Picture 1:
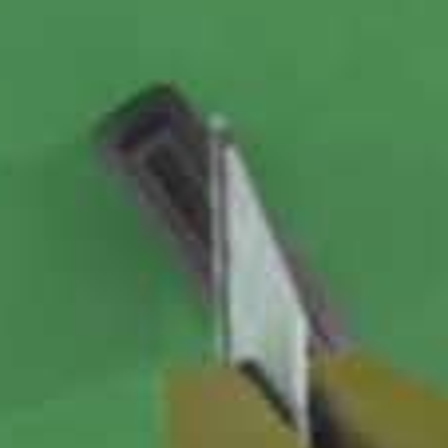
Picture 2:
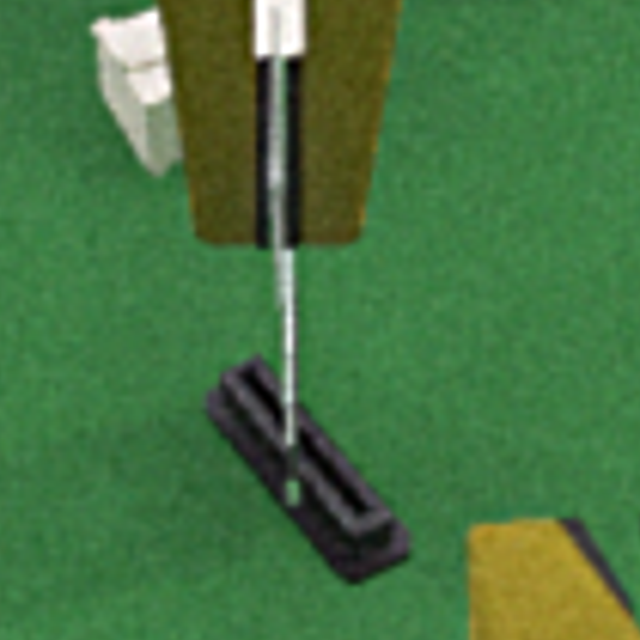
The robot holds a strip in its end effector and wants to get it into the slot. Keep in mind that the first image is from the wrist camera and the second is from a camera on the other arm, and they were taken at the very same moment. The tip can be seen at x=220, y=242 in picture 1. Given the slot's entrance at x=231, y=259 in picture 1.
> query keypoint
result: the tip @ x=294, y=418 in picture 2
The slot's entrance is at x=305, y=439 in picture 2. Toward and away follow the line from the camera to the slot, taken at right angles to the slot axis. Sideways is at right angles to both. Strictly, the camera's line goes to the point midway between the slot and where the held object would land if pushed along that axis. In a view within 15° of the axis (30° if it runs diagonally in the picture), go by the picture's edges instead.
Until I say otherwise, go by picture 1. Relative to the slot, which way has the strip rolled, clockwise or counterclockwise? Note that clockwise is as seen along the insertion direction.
Clockwise

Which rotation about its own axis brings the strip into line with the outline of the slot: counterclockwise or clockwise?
Counterclockwise

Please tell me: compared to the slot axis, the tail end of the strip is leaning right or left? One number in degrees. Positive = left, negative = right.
1.5

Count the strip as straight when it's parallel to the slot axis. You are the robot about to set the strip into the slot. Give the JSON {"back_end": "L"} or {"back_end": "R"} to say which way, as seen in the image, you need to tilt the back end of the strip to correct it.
{"back_end": "R"}

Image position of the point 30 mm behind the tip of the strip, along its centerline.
x=265, y=372

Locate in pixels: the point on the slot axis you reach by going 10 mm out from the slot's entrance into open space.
x=247, y=295

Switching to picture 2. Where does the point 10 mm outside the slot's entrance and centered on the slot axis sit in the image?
x=303, y=378

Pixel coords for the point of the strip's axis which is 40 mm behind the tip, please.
x=278, y=156

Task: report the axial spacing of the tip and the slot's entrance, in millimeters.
1.2 mm

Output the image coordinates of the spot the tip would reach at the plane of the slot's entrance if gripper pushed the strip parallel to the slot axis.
x=294, y=425

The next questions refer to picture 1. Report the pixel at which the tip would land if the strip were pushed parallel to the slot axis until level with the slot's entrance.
x=218, y=238

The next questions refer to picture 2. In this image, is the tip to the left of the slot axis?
Yes

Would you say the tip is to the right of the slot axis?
No
